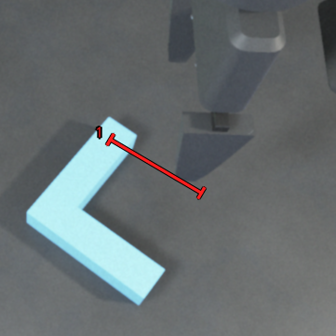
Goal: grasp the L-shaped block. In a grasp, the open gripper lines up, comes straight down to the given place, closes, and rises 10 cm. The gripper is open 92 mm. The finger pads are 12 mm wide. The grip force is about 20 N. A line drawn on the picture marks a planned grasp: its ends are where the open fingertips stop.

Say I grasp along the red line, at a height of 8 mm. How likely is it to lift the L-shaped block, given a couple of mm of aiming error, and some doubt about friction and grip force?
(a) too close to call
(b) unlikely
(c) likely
b
